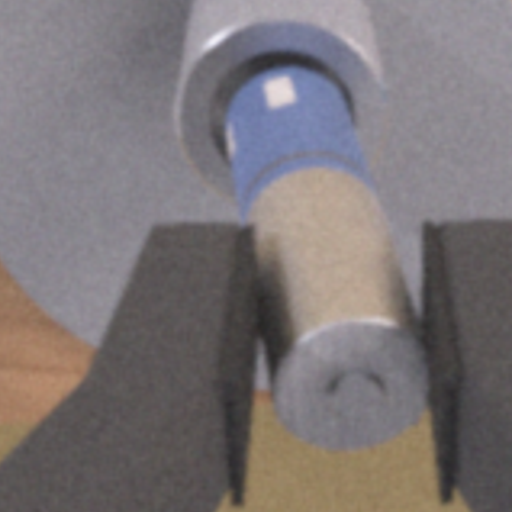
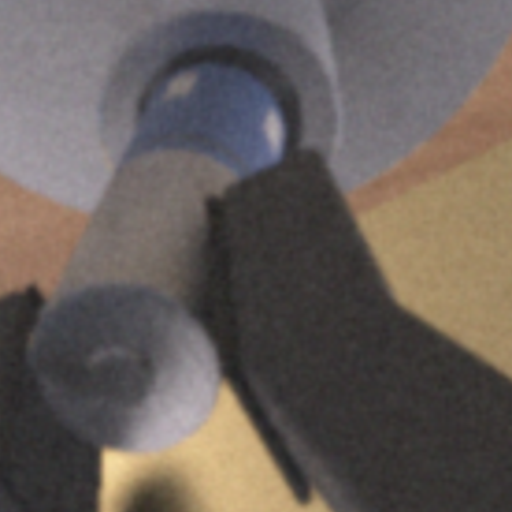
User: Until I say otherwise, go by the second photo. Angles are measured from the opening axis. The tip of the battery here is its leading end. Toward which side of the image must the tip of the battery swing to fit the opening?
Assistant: Left
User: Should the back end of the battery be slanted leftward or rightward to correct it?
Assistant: It should be slanted rightward.
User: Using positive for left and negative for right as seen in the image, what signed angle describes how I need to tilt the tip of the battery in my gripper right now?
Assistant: 7°
